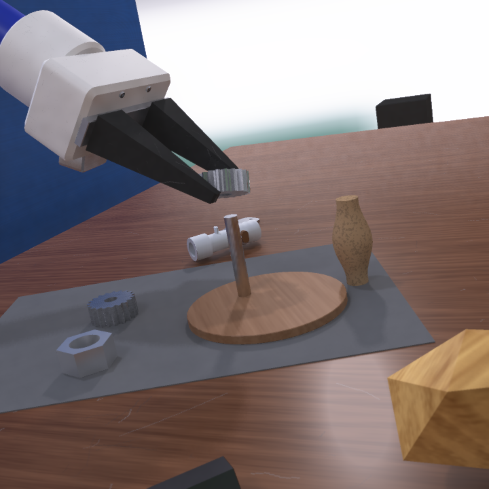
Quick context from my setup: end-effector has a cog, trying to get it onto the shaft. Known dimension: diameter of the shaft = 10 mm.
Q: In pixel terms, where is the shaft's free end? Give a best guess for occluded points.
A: (230, 216)
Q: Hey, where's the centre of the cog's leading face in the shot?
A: (224, 194)
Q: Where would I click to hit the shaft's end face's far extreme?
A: (230, 214)
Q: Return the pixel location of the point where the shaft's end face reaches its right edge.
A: (237, 214)
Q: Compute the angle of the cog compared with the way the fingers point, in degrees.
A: 50 degrees
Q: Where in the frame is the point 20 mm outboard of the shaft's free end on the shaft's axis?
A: (225, 189)
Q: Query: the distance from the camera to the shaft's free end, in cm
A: 47.3 cm
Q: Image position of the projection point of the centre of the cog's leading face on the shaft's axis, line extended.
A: (226, 193)
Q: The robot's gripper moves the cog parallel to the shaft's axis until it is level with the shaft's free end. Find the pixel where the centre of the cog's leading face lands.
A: (228, 217)
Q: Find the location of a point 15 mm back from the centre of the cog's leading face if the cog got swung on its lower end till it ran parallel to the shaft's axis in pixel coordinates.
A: (220, 174)
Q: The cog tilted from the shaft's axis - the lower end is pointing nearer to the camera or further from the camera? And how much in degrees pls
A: nearer, 20 degrees
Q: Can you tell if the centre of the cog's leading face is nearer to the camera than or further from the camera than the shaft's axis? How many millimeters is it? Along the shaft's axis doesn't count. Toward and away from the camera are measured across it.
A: Hard to tell from this view: somewhere between 13.0 mm nearer and 1.0 mm further. I'd look again from closer, or from another side.
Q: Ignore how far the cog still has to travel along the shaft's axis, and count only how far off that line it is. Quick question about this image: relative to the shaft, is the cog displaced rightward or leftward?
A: It's displaced leftward.
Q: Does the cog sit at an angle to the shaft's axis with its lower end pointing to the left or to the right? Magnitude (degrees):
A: left, 6 degrees
